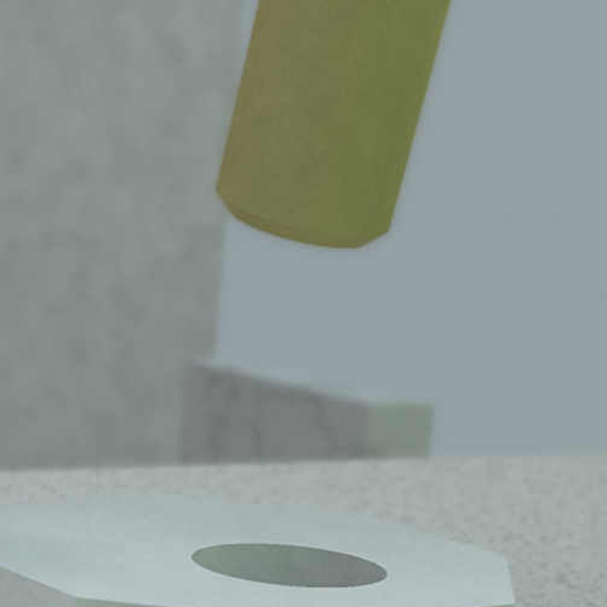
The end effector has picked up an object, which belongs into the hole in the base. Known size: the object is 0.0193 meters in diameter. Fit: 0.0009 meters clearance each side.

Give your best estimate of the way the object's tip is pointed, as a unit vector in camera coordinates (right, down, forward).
[-0.22, 0.91, 0.35]
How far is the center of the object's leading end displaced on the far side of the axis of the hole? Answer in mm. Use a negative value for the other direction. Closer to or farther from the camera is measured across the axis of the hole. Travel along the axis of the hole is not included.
+5.4
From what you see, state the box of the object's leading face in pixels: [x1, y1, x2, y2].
[229, 203, 366, 249]
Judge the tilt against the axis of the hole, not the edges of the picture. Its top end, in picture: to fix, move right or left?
left
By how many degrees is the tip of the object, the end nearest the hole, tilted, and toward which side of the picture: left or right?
9° to the left
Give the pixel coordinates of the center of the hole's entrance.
(289, 564)
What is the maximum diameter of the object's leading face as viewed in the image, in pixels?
142 px
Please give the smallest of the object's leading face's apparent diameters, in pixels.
32 px
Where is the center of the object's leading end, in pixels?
(298, 225)
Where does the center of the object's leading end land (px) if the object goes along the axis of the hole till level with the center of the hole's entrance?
(269, 552)
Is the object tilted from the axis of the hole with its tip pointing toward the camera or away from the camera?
away
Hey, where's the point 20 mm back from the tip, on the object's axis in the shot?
(343, 42)
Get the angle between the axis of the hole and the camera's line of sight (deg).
78°
